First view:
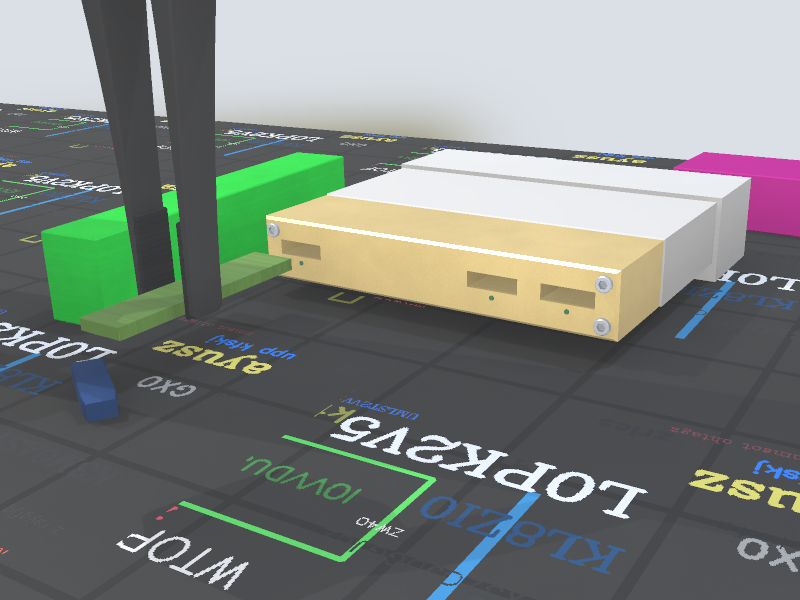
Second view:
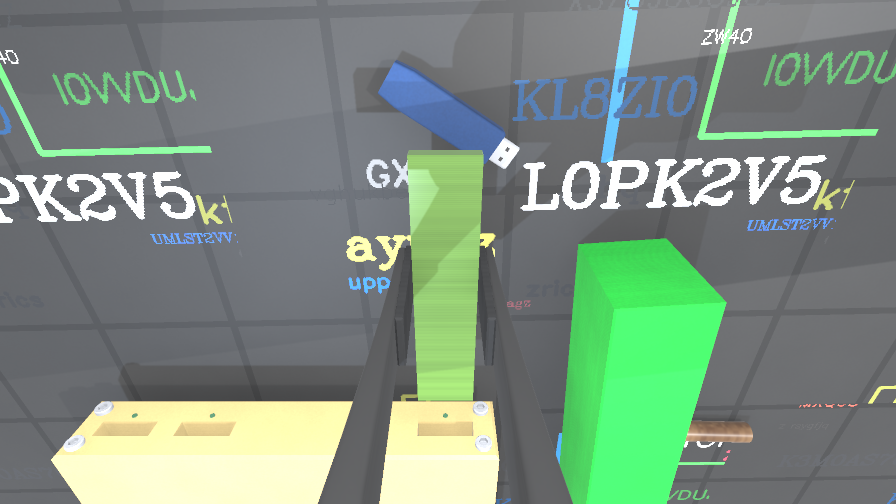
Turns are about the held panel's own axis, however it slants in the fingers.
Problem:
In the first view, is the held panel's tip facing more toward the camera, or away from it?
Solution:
Away
